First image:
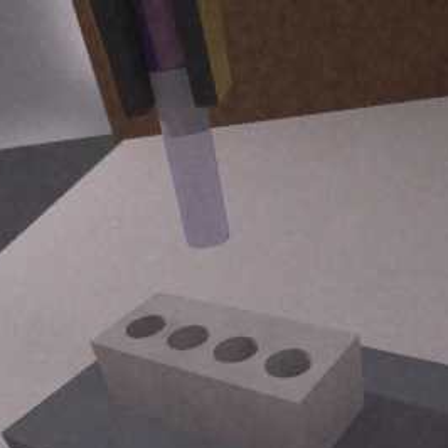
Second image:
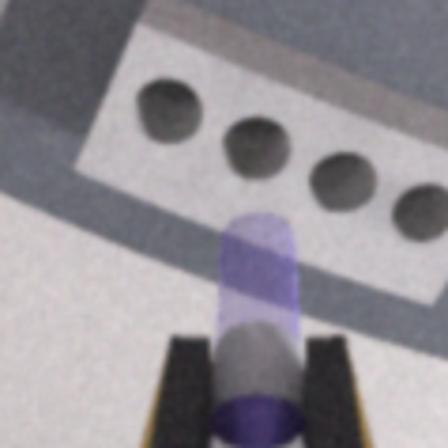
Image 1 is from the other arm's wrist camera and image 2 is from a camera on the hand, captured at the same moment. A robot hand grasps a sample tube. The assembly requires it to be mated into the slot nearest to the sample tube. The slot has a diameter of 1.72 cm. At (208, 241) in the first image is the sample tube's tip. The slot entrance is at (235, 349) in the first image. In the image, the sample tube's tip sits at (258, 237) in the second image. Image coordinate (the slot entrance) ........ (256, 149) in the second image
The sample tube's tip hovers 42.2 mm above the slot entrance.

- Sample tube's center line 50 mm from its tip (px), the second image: (257, 430)

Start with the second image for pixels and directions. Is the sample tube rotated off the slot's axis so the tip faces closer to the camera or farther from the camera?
Closer
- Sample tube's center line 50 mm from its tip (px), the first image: (172, 63)
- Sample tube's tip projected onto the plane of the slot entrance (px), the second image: (258, 149)
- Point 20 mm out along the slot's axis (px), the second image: (256, 186)
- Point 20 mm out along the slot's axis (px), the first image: (224, 301)
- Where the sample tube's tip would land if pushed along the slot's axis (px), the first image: (234, 349)

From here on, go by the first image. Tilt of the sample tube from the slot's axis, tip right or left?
Left

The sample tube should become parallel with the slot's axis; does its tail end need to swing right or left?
Left
